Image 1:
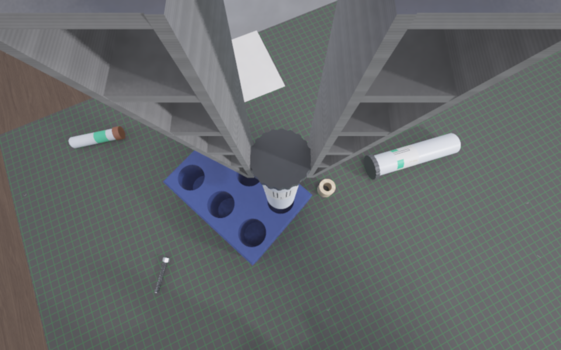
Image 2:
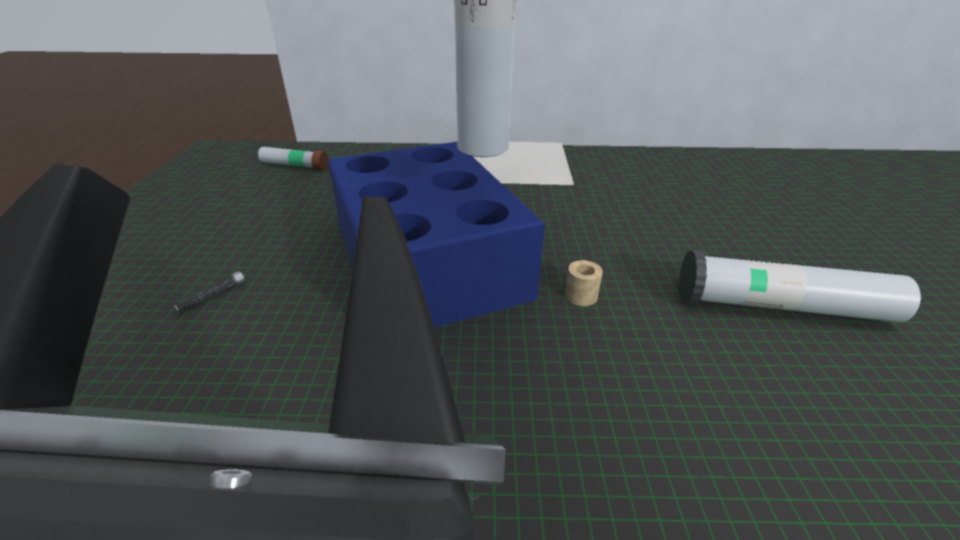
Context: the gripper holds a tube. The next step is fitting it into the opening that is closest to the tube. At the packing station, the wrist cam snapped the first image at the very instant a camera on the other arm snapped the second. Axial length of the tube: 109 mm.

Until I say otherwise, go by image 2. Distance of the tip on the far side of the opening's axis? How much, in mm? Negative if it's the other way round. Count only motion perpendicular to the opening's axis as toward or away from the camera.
-1
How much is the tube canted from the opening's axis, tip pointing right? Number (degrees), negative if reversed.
0
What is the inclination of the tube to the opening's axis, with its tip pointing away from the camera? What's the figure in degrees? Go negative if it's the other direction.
0
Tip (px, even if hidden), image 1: (280, 195)
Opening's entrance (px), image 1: (280, 200)
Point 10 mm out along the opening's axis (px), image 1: (280, 198)
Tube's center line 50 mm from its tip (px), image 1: (280, 183)
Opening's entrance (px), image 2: (482, 211)
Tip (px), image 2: (483, 148)
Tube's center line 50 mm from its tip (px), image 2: (484, 33)
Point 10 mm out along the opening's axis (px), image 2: (483, 194)
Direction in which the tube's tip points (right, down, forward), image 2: [-0.01, 0.82, 0.58]
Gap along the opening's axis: 35 mm
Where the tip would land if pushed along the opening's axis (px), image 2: (482, 212)
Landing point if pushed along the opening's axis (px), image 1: (280, 200)
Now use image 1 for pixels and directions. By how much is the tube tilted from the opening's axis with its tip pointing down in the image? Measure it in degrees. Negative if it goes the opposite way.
0
